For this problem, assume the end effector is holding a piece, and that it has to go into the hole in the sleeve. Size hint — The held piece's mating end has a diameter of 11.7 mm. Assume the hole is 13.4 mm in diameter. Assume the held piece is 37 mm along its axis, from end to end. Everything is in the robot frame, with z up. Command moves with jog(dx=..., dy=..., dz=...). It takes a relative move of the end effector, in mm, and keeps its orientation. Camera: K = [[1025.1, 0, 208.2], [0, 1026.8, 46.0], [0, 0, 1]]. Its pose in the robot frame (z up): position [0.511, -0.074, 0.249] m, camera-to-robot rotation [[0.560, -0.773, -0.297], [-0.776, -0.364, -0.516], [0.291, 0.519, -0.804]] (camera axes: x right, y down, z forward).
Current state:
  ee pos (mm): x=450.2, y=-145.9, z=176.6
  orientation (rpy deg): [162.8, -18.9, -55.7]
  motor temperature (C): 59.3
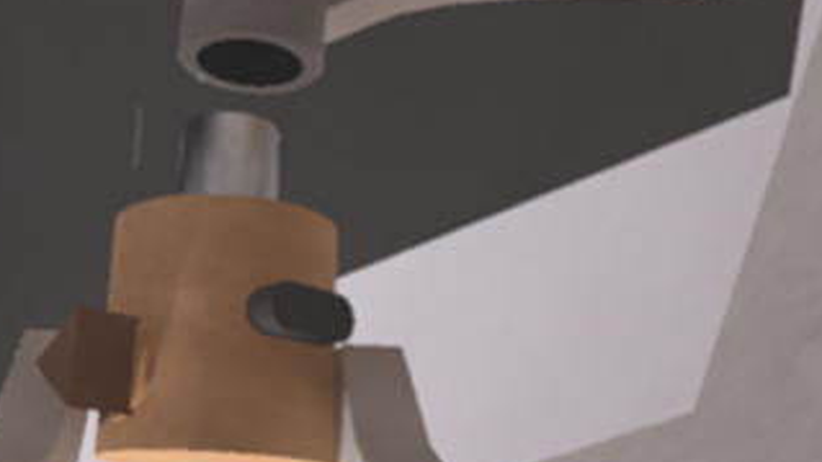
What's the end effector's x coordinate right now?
450.2 mm
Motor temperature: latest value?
59.3 C
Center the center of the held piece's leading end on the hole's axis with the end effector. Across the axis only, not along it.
jog(dx=1.2, dy=-0.6, dz=0.9)
